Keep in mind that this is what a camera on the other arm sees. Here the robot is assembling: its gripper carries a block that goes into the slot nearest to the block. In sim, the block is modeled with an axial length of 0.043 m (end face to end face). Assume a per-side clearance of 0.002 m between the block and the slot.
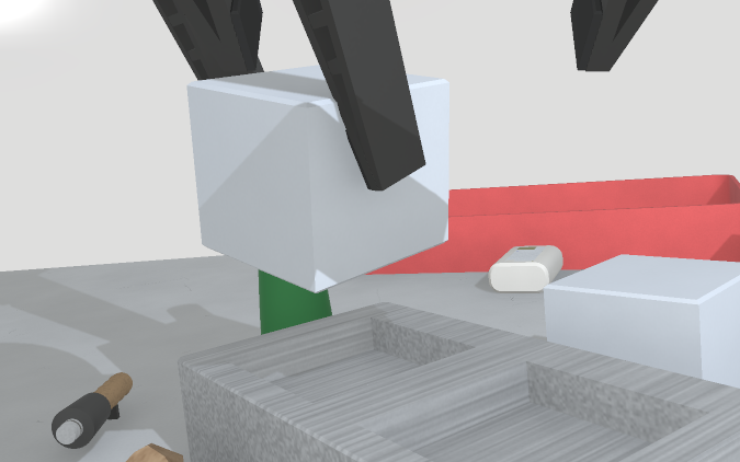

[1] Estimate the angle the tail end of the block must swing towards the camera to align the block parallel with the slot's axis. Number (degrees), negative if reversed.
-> -11

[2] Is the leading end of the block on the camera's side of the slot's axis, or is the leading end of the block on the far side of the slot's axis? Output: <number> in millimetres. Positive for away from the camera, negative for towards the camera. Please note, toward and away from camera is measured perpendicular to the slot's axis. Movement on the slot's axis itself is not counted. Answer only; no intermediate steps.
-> -0.6

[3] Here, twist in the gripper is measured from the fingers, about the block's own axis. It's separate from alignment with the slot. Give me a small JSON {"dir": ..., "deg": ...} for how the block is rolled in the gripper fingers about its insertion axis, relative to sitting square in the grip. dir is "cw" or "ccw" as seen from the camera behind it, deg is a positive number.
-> {"dir": "ccw", "deg": 9}

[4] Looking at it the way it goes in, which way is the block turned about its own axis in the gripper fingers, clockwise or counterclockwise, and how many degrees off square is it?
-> 9° counterclockwise

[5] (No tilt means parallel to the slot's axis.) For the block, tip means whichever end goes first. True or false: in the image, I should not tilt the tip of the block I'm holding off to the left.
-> True

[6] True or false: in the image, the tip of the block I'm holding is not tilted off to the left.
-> False

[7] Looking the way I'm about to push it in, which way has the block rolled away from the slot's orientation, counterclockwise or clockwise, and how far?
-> Counterclockwise, 9°.

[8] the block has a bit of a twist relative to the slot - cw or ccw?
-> ccw
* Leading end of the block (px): [325, 245]
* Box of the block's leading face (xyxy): [207, 209, 443, 293]
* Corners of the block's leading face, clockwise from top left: [207, 247], [333, 209], [443, 243], [316, 293]
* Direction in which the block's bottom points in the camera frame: [0.01, 0.95, 0.31]
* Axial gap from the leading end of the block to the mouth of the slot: 29.8 mm
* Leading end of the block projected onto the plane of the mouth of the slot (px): [337, 355]
